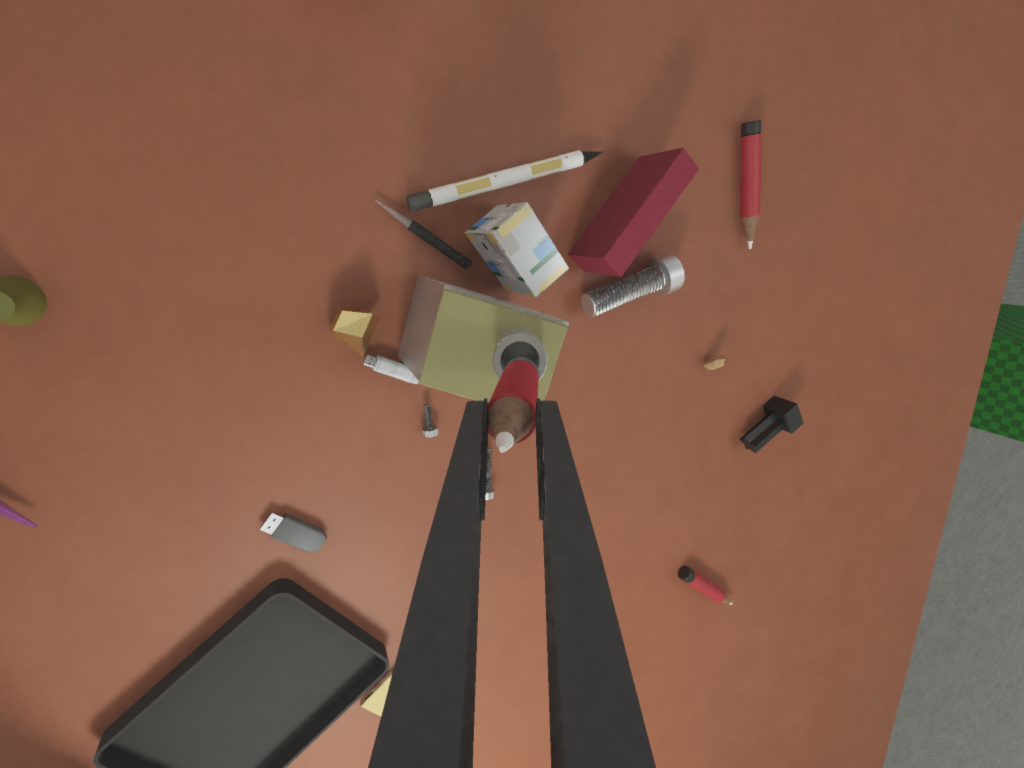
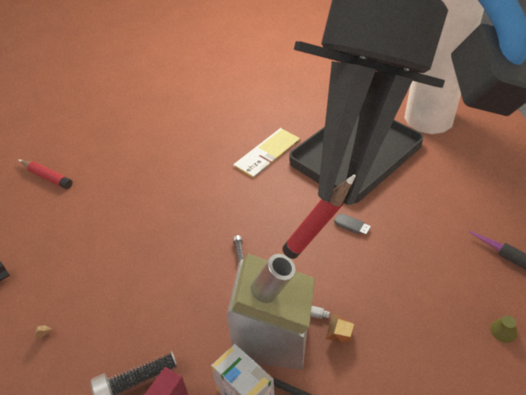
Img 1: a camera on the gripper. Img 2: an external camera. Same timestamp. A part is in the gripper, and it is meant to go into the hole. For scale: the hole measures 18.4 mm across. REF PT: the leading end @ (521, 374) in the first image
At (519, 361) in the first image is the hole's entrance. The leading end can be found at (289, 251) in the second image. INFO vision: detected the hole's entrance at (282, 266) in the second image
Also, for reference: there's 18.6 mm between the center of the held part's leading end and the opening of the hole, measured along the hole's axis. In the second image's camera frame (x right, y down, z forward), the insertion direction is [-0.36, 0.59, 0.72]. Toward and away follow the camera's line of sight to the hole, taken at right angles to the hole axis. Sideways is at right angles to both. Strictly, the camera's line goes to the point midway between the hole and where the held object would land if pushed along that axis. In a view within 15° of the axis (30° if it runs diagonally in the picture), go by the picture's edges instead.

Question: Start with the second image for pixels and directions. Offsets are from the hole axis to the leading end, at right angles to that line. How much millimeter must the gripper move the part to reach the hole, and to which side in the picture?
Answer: 2 mm to the right

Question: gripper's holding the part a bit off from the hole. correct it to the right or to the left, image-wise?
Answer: to the right

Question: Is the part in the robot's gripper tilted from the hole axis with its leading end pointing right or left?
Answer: left

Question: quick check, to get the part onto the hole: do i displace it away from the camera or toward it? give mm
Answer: toward the camera, 2 mm

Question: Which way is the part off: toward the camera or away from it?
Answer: Away from the camera, 2 mm.

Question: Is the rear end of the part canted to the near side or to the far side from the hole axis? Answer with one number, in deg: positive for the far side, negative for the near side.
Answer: 3.1

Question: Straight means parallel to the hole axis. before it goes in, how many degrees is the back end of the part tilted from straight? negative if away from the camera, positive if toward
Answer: -3.1°

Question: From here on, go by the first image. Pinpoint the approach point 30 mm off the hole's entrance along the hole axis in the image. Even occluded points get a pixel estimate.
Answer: (521, 370)

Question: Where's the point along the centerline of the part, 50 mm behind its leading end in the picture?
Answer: (514, 400)

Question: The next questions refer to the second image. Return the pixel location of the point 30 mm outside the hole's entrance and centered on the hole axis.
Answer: (296, 248)

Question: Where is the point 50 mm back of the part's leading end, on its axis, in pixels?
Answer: (319, 217)

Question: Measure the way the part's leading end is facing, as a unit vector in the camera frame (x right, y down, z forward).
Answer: [-0.42, 0.60, 0.68]

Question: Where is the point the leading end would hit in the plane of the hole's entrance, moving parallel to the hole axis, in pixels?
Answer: (281, 263)

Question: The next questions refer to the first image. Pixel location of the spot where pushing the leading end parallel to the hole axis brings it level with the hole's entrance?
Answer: (520, 368)

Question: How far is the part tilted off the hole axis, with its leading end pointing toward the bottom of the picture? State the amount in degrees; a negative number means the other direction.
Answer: -1.2
